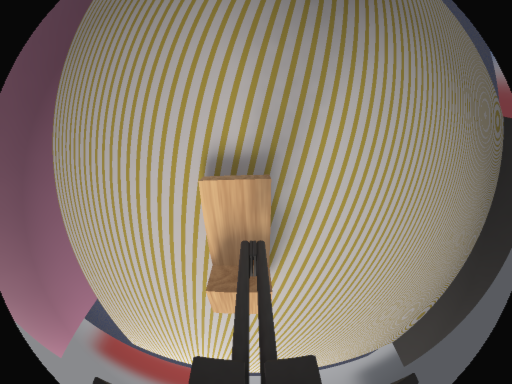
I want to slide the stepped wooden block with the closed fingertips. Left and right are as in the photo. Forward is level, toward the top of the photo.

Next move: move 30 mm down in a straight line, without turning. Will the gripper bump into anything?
Yes
